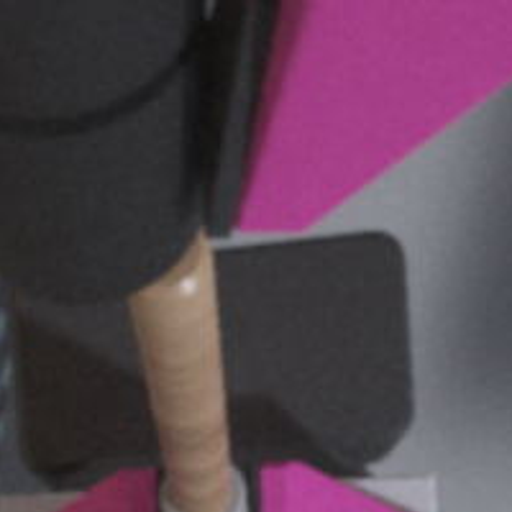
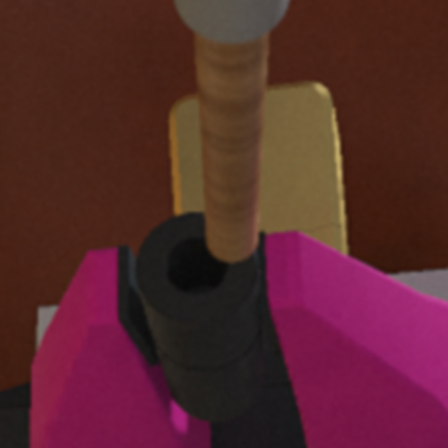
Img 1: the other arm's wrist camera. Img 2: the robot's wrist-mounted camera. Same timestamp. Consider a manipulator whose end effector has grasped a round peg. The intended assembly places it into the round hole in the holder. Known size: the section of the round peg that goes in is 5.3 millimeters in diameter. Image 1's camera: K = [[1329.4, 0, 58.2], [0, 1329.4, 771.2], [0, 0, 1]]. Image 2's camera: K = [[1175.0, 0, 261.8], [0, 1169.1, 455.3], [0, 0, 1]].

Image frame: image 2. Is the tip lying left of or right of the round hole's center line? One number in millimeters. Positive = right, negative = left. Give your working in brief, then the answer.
Tip at (232, 239), round hole at (196, 265)
Gap along the axis ≈ 5.2 mm
Pushed straight in, it lands at (234, 261)
Its miss has a component of 37.9 px right
Scale that way ≈ 9.31 px/mm
Offset = 37.9 / 9.31 = 4.1 mm
Answer: 4.1

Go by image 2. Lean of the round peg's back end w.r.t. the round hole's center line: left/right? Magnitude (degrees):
2 degrees right

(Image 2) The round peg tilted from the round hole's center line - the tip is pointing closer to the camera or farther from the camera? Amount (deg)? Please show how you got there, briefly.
If it were straight, the round peg would be seen about 26° from end-on
It's seen about 22° from end-on
Its back end leans 26 - 22 = 4° closer to the camera, so its tip points farther from the camera
Answer: 4 degrees farther

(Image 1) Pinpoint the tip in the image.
(165, 252)

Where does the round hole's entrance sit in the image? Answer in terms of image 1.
(86, 198)

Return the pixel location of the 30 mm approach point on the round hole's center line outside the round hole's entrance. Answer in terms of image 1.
(124, 439)

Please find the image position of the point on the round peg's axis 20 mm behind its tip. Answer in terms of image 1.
(186, 390)

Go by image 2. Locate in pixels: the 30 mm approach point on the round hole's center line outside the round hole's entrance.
(170, 111)

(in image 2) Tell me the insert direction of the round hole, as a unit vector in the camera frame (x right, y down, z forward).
[0.02, 0.27, 0.96]

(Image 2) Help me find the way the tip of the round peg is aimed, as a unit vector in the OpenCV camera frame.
[-0.02, 0.20, 0.98]

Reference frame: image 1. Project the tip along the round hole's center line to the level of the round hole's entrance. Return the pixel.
(161, 197)

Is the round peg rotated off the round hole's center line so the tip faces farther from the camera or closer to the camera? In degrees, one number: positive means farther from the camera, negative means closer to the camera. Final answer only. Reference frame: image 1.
-4

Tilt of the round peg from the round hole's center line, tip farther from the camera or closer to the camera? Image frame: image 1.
Closer

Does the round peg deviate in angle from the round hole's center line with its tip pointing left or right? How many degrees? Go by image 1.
3 degrees left
